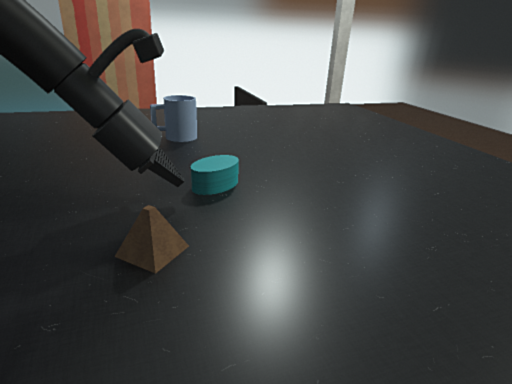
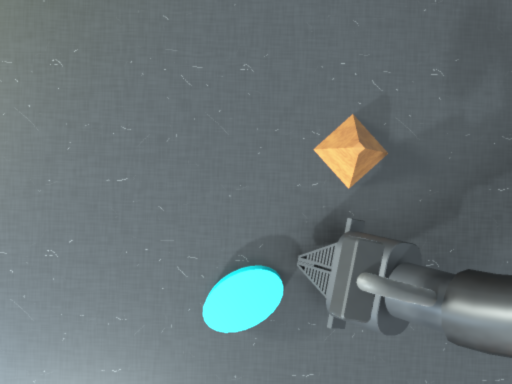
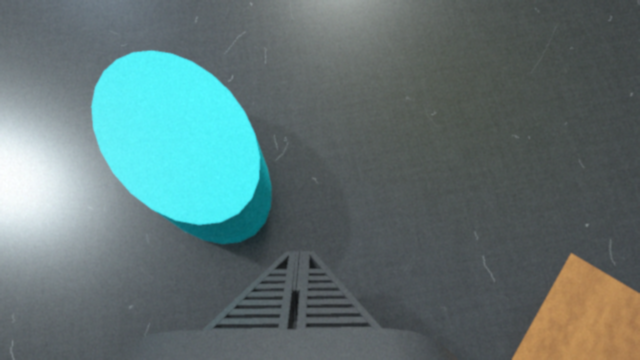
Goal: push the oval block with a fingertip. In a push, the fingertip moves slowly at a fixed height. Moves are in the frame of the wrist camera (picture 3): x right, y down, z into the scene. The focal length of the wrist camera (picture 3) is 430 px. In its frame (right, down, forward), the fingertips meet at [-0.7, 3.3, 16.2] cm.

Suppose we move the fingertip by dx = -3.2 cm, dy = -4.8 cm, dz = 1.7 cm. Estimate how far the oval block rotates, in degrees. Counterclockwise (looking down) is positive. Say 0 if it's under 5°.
12

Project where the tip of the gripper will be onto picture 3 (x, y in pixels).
[225, 143]

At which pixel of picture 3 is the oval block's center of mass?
[188, 149]

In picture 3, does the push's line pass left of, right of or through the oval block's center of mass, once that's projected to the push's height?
Right of it

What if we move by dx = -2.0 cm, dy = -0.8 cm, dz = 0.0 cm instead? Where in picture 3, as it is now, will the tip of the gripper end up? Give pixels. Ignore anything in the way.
[246, 245]

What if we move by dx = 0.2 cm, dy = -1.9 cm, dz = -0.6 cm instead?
[304, 217]

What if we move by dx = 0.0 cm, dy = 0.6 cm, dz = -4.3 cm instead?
[293, 317]

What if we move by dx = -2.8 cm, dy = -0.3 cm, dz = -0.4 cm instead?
[224, 258]
